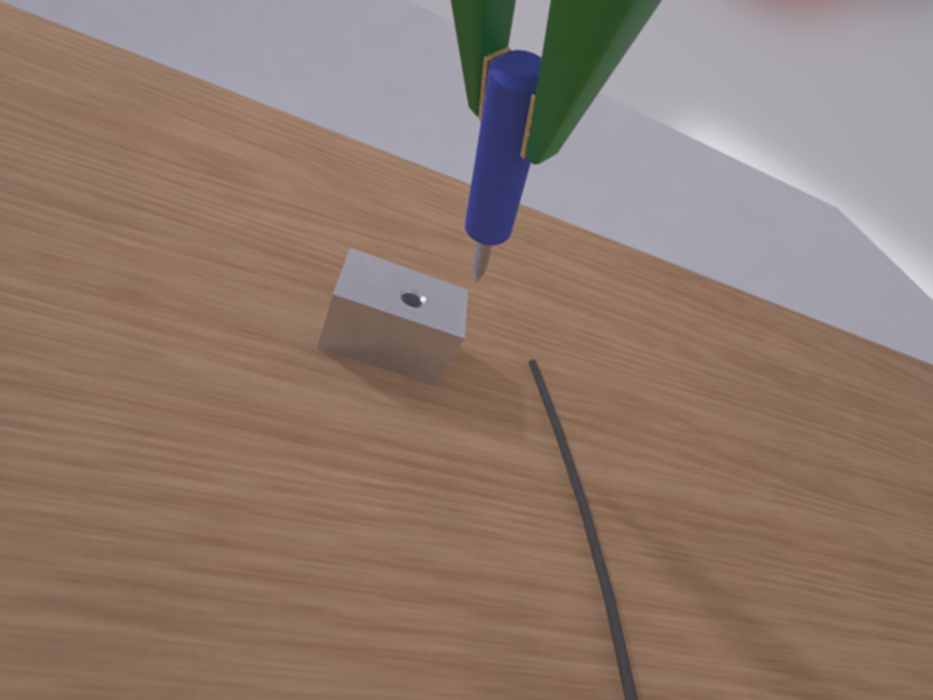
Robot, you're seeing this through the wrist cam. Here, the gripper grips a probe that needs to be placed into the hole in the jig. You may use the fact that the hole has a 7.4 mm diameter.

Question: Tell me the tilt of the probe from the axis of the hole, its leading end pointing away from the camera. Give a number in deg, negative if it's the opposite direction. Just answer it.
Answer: 18
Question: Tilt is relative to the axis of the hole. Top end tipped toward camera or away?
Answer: toward
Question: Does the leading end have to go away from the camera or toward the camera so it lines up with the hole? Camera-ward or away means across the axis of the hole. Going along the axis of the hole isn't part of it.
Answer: Away
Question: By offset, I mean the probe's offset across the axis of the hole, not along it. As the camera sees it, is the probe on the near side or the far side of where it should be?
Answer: the near side
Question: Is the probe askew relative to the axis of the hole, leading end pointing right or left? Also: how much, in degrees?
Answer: 11 degrees right
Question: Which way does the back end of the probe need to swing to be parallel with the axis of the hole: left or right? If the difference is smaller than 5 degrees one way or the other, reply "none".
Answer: Right
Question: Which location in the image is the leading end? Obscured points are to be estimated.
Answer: (476, 281)
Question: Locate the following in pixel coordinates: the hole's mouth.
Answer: (412, 298)
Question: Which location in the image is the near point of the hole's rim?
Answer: (409, 304)
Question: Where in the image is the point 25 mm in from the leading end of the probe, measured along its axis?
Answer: (489, 222)
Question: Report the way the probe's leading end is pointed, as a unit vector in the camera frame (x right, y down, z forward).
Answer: [-0.12, 0.51, 0.85]
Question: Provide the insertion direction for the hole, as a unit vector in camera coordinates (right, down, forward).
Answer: [-0.39, 0.65, 0.65]
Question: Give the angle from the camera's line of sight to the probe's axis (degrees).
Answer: 39
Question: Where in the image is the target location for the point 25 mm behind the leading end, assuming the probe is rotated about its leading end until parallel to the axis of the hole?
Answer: (512, 213)
